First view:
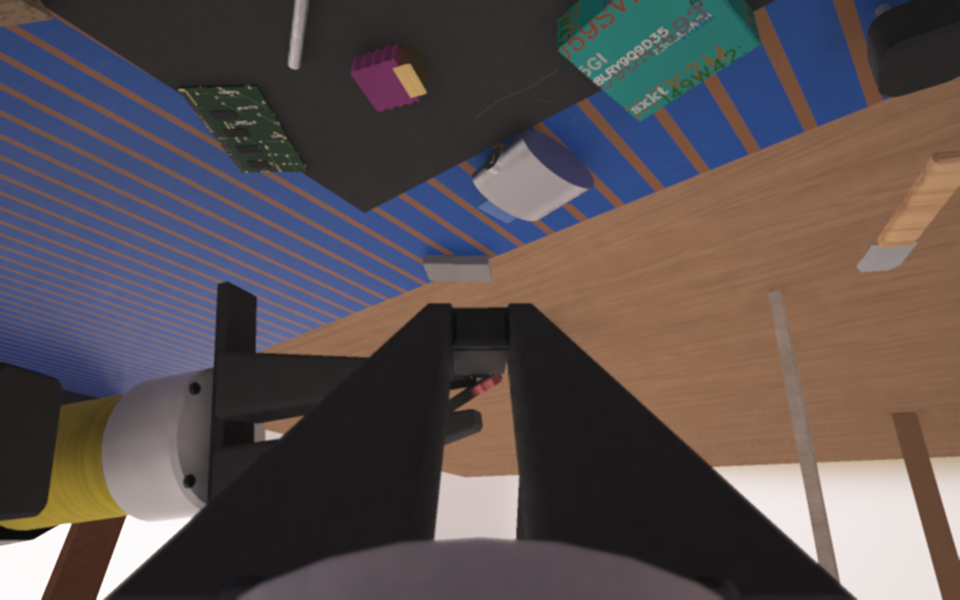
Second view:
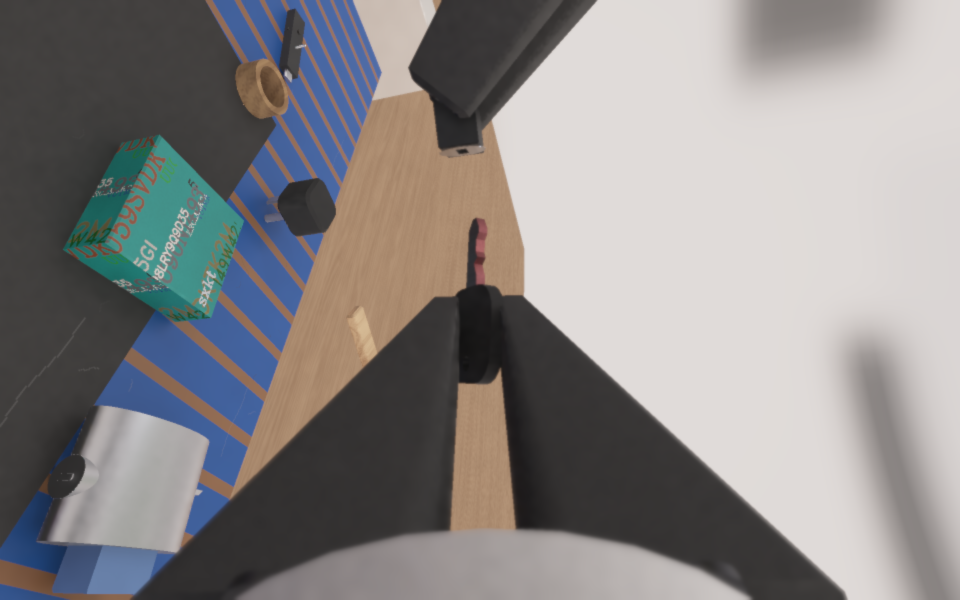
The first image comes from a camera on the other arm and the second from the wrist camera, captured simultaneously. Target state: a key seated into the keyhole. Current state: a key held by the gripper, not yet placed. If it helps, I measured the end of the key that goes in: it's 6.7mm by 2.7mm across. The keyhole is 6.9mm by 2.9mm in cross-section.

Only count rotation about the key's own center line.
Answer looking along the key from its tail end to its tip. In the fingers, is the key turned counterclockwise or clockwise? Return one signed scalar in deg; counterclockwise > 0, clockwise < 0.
-28
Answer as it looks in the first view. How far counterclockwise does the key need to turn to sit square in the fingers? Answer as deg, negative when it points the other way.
-28
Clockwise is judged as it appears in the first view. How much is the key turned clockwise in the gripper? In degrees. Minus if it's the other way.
-28
